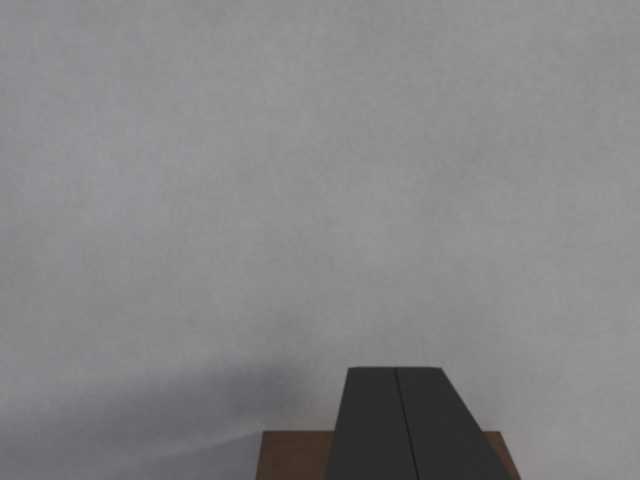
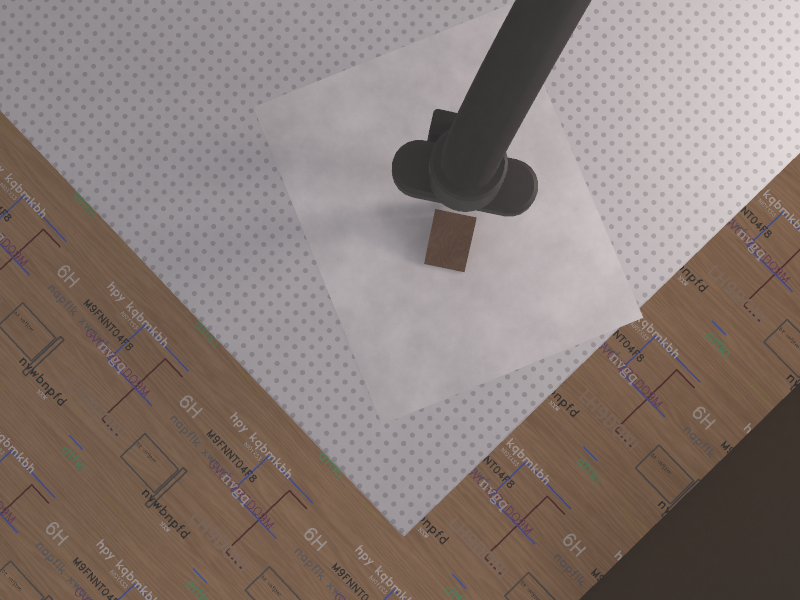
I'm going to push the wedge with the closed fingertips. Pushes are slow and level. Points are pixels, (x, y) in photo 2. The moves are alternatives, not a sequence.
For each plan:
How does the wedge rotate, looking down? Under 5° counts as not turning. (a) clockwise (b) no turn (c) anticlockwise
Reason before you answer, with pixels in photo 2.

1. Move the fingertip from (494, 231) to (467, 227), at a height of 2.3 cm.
Center of mass: (451, 234)
Looking along the push, its line passes 1.0 cm right of the center of mass.
Pushing on the right turns it counterclockwise.
Answer: c

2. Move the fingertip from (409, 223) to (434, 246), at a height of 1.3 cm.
Center of mass: (451, 234)
Looking along the push, its line passes 2.2 cm right of the center of mass.
Pushing on the right turns it counterclockwise.
Answer: c

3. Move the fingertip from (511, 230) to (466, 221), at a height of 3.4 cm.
Center of mass: (451, 234)
Looking along the push, its line passes 1.5 cm right of the center of mass.
Pushing on the right turns it counterclockwise.
Answer: c

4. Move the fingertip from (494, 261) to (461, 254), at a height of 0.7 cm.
Center of mass: (451, 234)
Looking along the push, its line passes 1.8 cm left of the center of mass.
Pushing on the left turns it clockwise.
Answer: a

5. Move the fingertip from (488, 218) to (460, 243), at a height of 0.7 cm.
Center of mass: (451, 234)
Looking along the push, its line passes 1.3 cm left of the center of mass.
Pushing on the left turns it clockwise.
Answer: a
